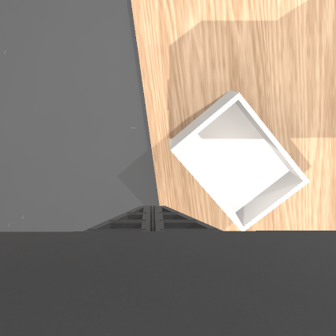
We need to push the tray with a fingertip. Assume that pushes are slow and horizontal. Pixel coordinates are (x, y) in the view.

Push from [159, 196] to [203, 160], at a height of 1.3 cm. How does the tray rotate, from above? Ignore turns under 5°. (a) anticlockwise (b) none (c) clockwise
c
